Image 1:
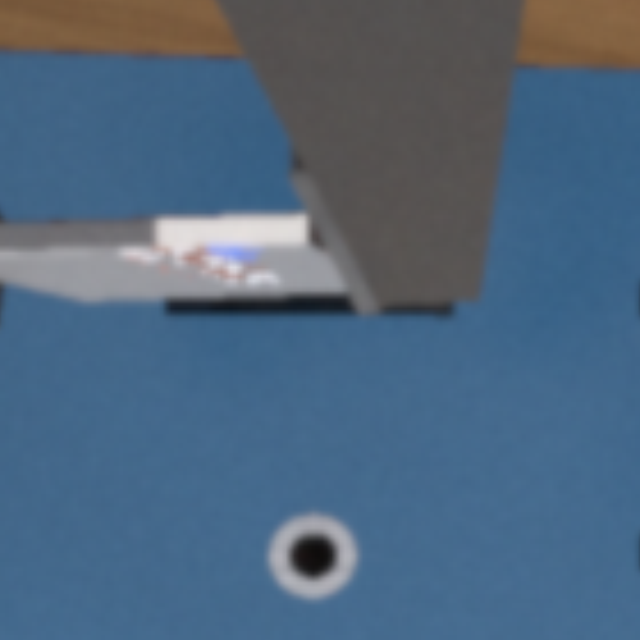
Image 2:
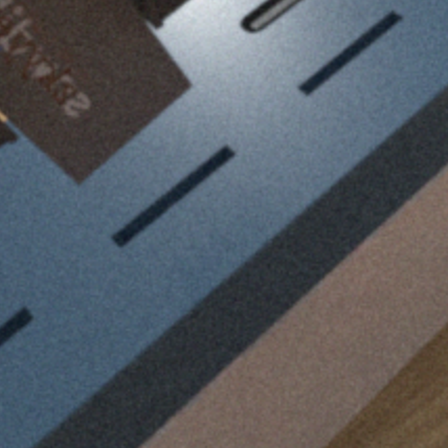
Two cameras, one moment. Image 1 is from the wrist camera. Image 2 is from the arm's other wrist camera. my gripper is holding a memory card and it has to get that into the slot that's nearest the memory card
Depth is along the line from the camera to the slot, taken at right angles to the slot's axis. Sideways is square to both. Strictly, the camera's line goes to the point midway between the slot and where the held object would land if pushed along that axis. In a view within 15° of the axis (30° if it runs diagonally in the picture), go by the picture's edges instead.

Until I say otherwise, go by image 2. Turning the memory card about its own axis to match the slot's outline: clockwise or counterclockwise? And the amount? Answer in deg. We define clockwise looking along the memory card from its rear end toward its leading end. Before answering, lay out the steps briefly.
Across its leading end, its midline runs from [76, 183] to [190, 83]
Matched to the slot, that would run from [74, 181] to [192, 85]
So it's rolled about 3° counterclockwise
Answer: Clockwise, 3°
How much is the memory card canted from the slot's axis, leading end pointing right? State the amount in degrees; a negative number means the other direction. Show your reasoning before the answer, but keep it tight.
Leading end at [135, 131]
20 mm back along its center line: [61, 49]
If it were straight, that would be at [66, 46]
The difference has a component of 5.9 px left
At about 7.29 px/mm, that's 5.9 / 7.29 = 0.8 mm
Its rear end leans asin(0.8 / 20) = 2° that way, so its leading end points right
Answer: 2
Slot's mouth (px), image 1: [311, 295]
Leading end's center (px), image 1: [241, 282]
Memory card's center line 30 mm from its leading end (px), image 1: [121, 238]
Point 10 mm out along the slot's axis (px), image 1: [281, 284]
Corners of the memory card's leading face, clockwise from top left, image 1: [84, 275], [392, 264], [393, 289], [86, 301]
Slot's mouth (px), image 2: [175, 194]
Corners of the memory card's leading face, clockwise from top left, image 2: [73, 180], [187, 81], [194, 86], [79, 186]
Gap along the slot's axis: 16.4 mm
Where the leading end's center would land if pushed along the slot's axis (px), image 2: [180, 187]
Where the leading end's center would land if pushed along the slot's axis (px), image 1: [295, 301]
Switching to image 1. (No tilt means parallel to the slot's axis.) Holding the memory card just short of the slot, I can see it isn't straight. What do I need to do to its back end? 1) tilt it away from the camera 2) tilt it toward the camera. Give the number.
1
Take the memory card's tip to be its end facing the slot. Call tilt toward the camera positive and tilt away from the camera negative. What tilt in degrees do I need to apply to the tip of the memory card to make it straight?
+2°
